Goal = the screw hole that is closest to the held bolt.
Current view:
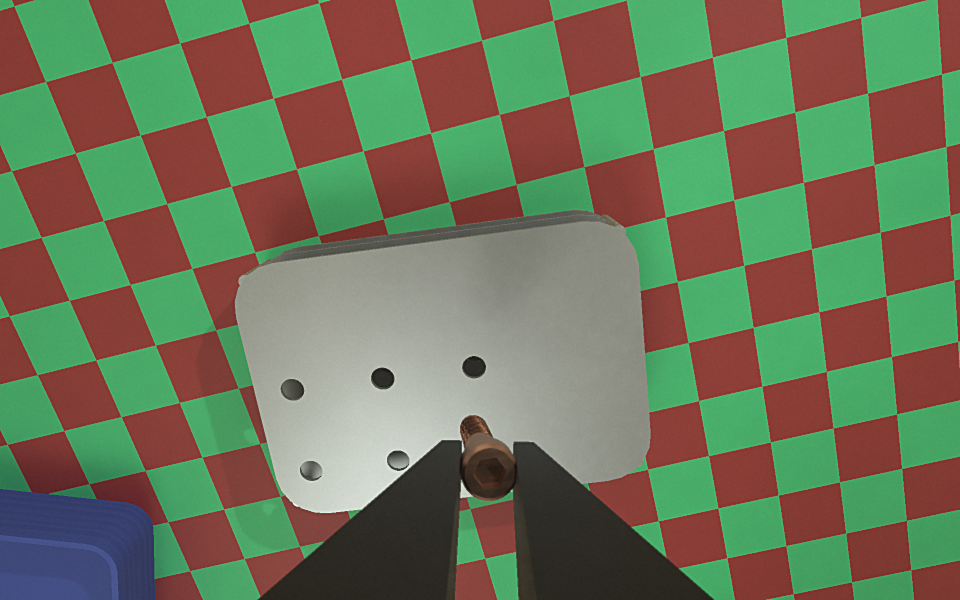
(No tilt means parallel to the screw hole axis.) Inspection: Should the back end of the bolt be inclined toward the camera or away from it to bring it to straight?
The back end should be inclined 15° away from the camera.
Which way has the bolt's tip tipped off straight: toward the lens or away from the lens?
Away from the lens, by 15°.
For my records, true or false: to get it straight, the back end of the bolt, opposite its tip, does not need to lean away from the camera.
False
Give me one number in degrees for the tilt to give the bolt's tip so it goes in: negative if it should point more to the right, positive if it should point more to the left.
-5°
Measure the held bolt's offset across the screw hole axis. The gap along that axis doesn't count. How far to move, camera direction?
2 mm toward the camera.
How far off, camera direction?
2 mm too far from the camera.
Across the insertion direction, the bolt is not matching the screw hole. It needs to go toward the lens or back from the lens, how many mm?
Toward the lens, 2 mm.
